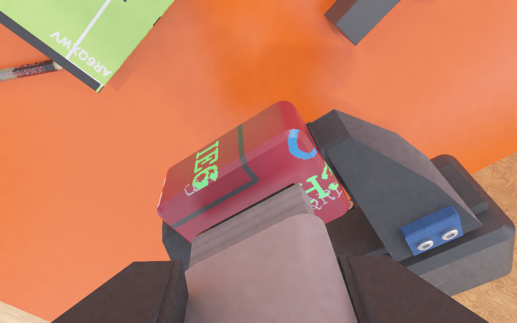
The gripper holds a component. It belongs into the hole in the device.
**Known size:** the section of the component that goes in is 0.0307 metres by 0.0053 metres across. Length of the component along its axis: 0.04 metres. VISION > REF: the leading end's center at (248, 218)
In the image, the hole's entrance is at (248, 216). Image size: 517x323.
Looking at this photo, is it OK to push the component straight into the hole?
Not yet. Shift the component 5.0 mm farther from the camera. Then guide it straight in.
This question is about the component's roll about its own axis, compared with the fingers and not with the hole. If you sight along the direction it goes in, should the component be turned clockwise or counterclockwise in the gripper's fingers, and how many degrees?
Clockwise, 31.4 degrees
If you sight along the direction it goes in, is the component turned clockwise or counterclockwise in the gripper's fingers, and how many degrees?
Counterclockwise, 31.4 degrees
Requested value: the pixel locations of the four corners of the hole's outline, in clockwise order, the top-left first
(194, 235), (293, 182), (304, 197), (207, 247)
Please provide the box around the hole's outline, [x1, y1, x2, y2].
[194, 182, 304, 247]
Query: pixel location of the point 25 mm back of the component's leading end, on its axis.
(255, 316)
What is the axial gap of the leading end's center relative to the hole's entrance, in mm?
5.7 mm
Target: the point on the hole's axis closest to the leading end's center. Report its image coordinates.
(249, 232)
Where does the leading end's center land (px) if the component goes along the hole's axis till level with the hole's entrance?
(247, 202)
